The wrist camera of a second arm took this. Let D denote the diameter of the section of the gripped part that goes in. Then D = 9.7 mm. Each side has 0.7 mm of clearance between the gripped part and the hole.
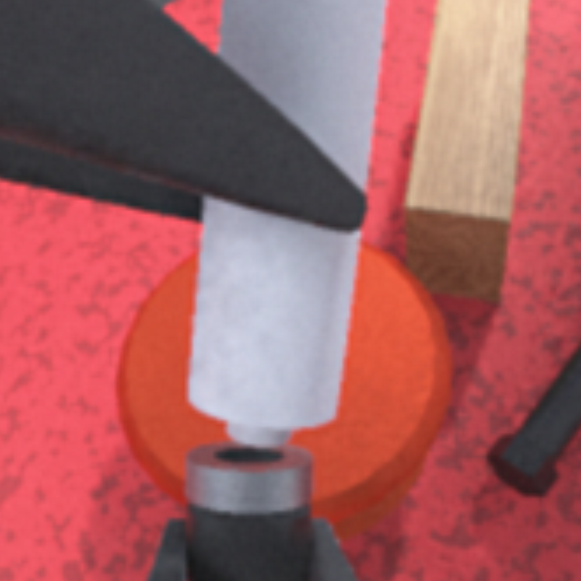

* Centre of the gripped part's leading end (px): (258, 435)
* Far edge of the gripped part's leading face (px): (258, 424)
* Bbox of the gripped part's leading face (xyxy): [228, 424, 289, 446]
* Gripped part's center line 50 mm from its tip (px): (294, 97)
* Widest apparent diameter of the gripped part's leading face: 62 px
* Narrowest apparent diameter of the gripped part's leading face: 21 px
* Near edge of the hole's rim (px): (249, 464)
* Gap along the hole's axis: 4 mm
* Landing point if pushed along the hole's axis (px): (258, 462)
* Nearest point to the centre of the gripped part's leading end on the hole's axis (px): (249, 428)
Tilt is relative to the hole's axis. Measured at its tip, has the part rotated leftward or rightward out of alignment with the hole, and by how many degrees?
Leftward, 6°
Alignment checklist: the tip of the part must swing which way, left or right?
right
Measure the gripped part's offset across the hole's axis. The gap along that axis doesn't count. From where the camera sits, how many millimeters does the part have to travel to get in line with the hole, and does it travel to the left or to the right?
1 mm, to the left
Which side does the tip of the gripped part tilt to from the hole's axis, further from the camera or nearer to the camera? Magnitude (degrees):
Further, 7 degrees
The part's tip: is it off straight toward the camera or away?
Away, by 7°.
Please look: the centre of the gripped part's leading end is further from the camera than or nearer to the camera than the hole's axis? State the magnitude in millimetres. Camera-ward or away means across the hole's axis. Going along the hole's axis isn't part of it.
Hard to tell from this view: probably between 13 mm nearer and 3 mm nearer. A closer look or another angle would help.
